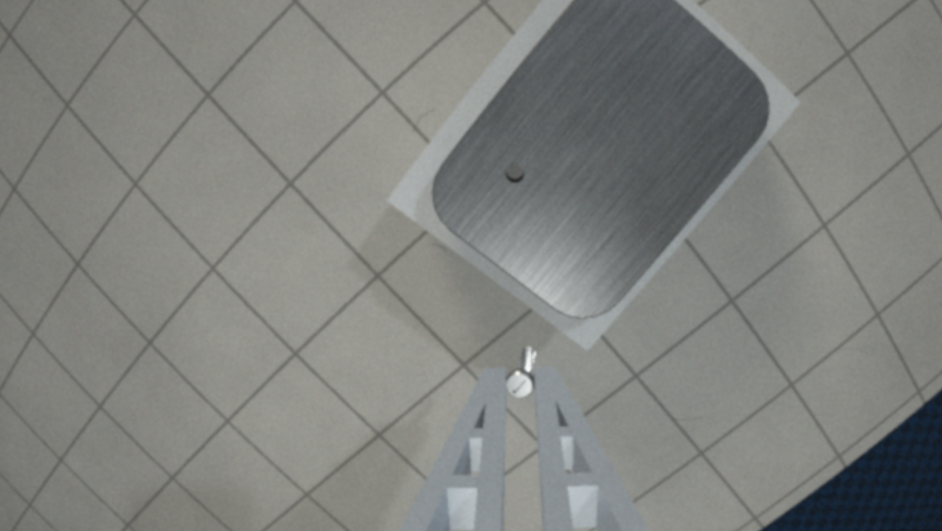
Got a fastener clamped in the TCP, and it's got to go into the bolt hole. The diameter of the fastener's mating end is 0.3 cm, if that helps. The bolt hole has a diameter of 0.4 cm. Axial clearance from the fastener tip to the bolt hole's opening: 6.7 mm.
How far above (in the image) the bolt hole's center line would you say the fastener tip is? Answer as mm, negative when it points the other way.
-38.6

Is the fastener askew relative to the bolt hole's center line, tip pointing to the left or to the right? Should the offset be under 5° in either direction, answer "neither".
right

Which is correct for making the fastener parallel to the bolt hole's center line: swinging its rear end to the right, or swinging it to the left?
right

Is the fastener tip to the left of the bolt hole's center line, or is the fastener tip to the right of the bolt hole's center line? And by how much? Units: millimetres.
right, 3.0 mm

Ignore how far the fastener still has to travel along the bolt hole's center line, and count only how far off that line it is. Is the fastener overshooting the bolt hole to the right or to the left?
right
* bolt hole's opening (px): x=515, y=173
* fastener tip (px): x=528, y=352
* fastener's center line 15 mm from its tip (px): x=520, y=381
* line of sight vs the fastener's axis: 23.5°
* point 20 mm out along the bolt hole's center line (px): x=515, y=186
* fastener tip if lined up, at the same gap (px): x=515, y=177
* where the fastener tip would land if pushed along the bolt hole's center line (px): x=527, y=341
